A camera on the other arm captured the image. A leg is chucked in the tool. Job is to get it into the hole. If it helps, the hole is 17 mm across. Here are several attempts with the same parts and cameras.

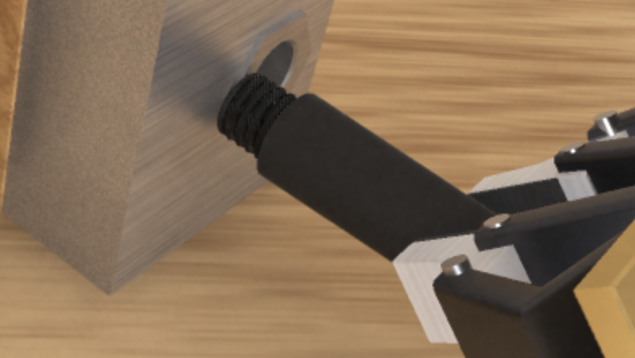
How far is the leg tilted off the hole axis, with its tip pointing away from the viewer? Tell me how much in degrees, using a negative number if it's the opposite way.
+1
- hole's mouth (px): (272, 76)
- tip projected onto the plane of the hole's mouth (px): (237, 101)
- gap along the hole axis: 0.4 mm

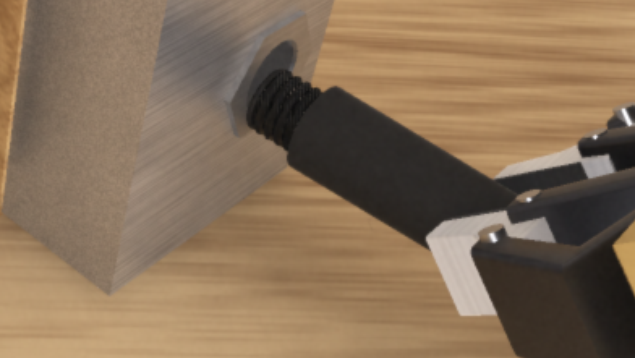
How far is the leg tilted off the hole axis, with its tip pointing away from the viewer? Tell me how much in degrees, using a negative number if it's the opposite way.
0
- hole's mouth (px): (272, 76)
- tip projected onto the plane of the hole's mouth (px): (265, 97)
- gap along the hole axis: 0.1 mm

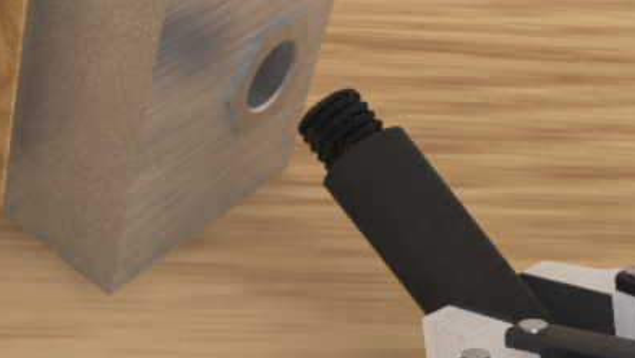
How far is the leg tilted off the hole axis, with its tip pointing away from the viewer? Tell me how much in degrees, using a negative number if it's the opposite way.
+2
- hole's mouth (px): (272, 76)
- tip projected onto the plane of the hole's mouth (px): (274, 80)
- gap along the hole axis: 13.8 mm

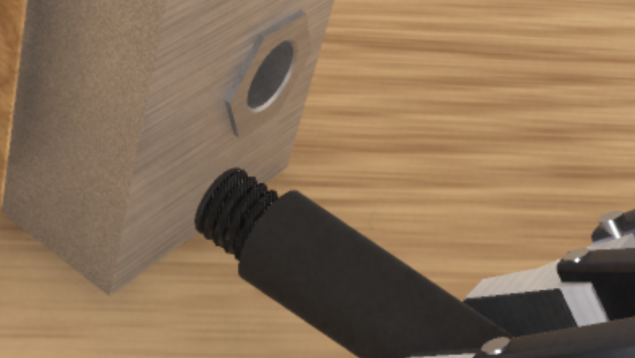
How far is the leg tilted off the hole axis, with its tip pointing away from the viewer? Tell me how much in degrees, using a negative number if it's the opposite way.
0
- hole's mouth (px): (272, 76)
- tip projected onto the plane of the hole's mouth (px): (172, 168)
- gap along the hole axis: 11.8 mm

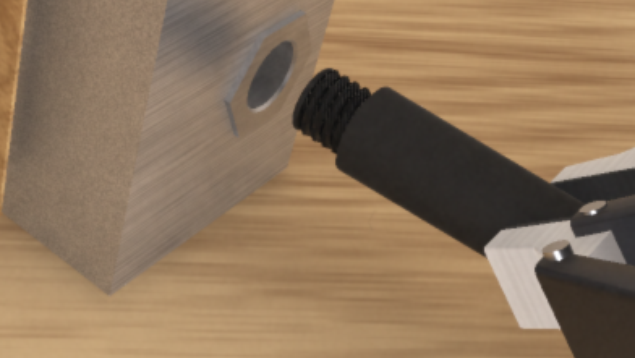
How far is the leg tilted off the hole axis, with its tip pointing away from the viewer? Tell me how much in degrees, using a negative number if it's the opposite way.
0
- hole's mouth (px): (272, 76)
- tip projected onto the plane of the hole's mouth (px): (273, 74)
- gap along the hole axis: 10.5 mm

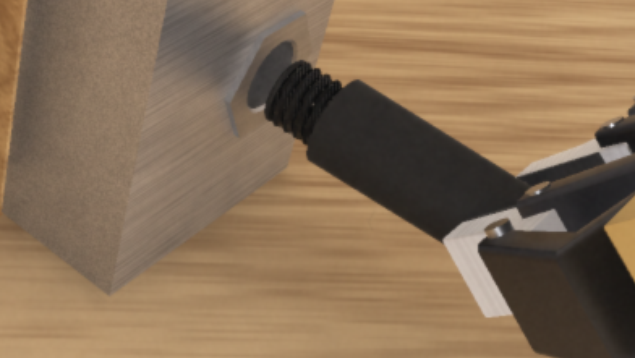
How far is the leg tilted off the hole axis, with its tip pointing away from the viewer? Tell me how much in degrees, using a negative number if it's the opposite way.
-2
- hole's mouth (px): (272, 76)
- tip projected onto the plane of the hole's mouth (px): (267, 79)
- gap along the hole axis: 4.5 mm
